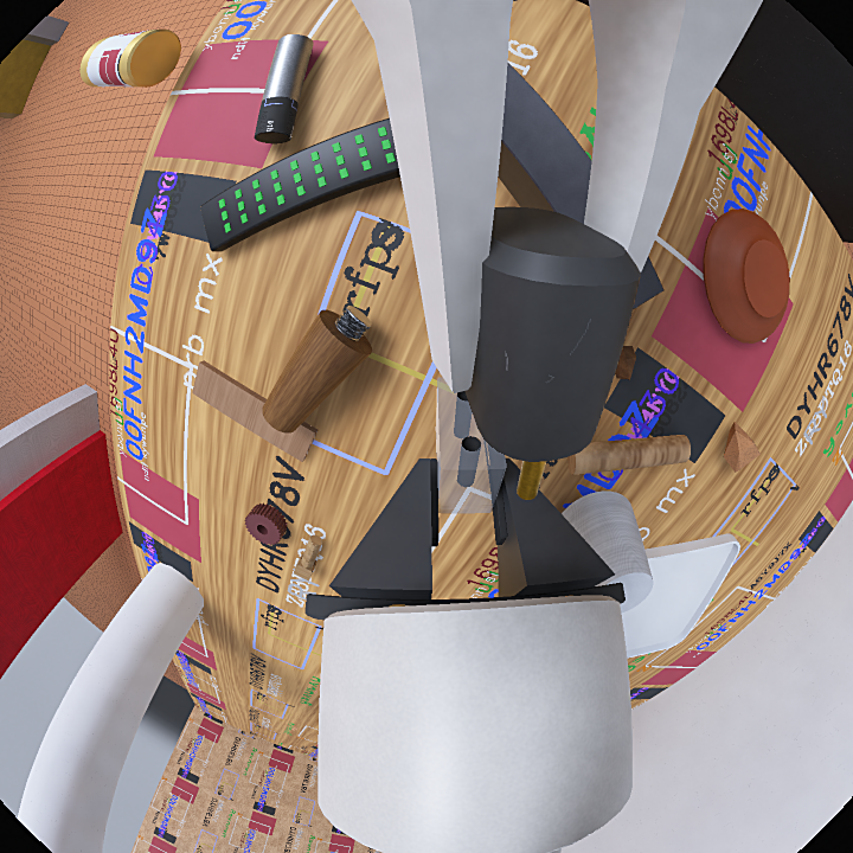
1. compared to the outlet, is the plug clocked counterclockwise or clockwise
counterclockwise

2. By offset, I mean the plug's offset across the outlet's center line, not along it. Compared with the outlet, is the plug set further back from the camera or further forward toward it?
Further forward

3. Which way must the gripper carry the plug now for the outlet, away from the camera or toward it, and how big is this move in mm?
Away from the camera, 18.7 mm.

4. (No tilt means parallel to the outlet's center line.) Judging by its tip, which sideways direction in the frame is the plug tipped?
Right

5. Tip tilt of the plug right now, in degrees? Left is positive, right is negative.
-5°

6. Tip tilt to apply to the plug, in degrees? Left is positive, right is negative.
+5°

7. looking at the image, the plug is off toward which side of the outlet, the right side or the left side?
the right side

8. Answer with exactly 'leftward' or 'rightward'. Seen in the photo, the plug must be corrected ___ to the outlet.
leftward

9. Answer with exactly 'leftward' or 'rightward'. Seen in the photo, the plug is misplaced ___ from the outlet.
rightward

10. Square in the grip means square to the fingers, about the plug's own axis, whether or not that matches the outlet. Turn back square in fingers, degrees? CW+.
-13°
